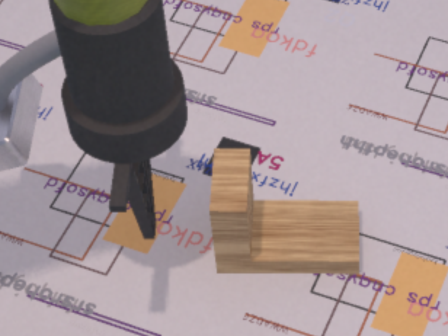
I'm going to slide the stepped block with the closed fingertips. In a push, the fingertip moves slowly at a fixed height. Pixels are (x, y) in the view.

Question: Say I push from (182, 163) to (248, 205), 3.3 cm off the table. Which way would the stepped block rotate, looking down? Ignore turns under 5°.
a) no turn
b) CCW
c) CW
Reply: a
